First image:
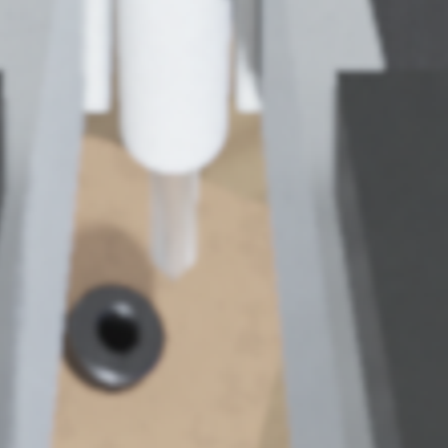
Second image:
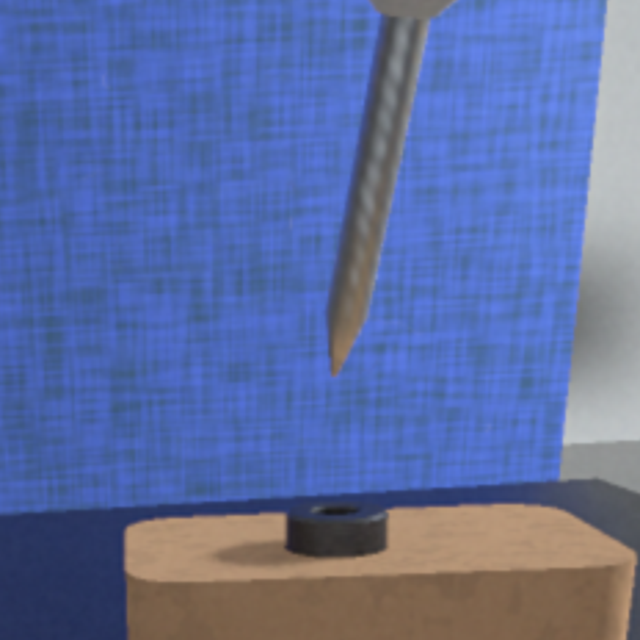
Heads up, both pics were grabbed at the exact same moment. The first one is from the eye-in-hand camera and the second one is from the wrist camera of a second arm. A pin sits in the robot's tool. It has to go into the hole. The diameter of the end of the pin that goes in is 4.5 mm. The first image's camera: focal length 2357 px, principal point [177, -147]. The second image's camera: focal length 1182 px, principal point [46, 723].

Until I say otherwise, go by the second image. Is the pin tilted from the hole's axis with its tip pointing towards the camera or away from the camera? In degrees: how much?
17° away
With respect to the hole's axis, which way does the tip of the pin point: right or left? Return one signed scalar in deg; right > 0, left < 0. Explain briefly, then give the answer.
Tip at [333, 375]
30 mm back along its center line: [396, 62]
If it were straight, that would be at [343, 59]
The difference has a component of 51.6 px right
At about 10.9 px/mm, that's 51.6 / 10.9 = 4.7 mm
Its back end leans asin(4.7 / 30) = 9° that way, so its tip points left
So: -9
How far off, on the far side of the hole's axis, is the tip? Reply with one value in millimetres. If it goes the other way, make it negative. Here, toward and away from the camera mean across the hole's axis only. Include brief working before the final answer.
The second image: tip at [333, 375], hole at [336, 509]
The first image: tip at [174, 278], hole at [119, 330]
Let g be the gap along the axis, d the offset away from the second image's camera, and s the offset to the right in the second image
s ≈ -0.8 mm
In the second image it looks 14.2 mm out along the axis: 0.98 g + 0.2 d = 14.2
In the first image it looks 0.9 mm across the axis (right is positive): 0.98 d + 0.21 s = 0.9
Solving: g = 14.3 mm, d = 1.1 mm
So: 1.1
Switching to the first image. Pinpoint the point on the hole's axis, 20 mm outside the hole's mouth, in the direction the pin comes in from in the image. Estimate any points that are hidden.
[180, 256]
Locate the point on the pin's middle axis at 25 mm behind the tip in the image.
[173, 174]
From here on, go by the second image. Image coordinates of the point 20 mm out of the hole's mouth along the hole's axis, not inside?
[343, 320]
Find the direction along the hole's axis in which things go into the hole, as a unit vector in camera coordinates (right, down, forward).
[0.05, 0.93, 0.36]
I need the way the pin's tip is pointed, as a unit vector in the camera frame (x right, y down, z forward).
[-0.04, 0.77, 0.64]
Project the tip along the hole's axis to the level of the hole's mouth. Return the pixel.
[329, 508]
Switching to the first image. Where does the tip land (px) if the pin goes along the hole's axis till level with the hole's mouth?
[130, 329]
